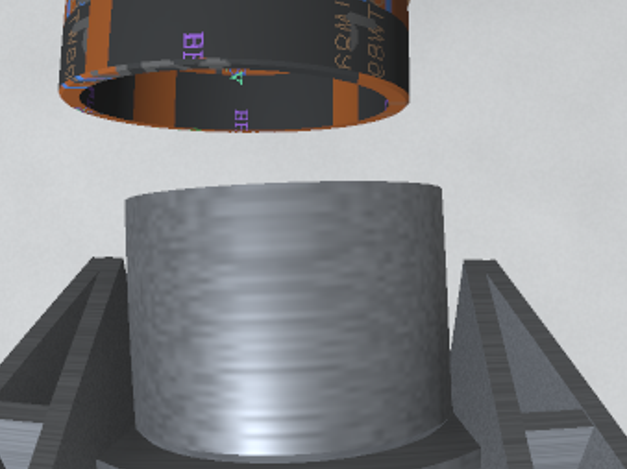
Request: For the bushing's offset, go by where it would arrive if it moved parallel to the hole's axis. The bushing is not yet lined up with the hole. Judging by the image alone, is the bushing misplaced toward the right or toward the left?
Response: Toward the right
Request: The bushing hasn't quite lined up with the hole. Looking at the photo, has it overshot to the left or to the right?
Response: It has overshot to the right.
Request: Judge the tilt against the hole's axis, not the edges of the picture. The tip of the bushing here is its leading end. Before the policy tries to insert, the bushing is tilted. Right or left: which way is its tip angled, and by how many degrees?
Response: Left, 3 degrees
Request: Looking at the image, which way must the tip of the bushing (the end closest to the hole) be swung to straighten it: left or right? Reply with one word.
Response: right
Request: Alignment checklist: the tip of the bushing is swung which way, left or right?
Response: left
